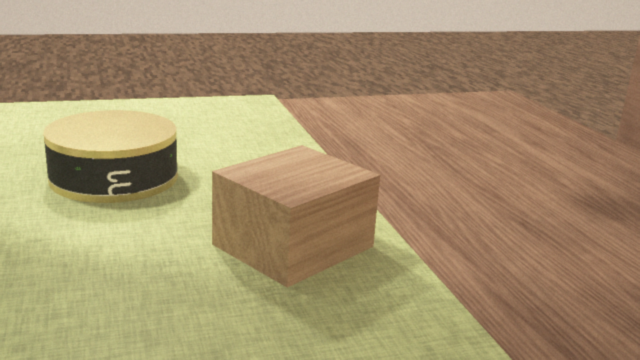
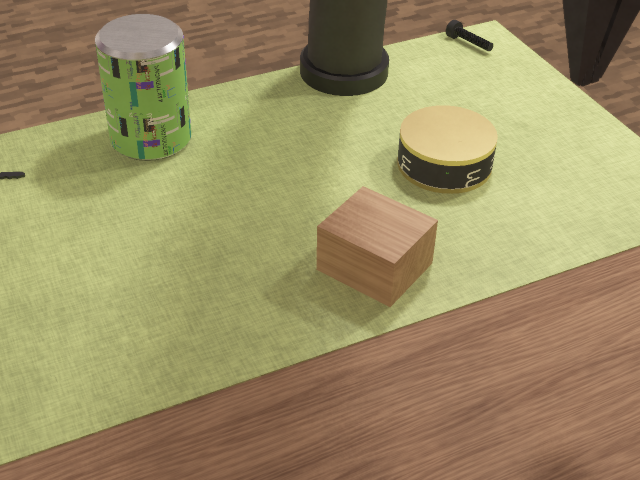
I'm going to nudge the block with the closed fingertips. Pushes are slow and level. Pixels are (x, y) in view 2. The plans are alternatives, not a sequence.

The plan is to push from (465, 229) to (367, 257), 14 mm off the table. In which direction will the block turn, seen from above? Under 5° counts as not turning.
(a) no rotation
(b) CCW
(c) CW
c

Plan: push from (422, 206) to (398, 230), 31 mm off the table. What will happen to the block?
It slides, and turns clockwise by about 15° (seen from above).

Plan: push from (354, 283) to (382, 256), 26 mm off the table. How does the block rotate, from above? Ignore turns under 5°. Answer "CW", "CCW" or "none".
CCW

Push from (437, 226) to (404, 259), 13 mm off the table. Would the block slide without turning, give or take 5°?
No

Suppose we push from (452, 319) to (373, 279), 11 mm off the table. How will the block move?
It slides, and turns clockwise by about 25° (seen from above).

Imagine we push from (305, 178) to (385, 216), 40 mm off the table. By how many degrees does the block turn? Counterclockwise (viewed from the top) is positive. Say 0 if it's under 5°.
-31
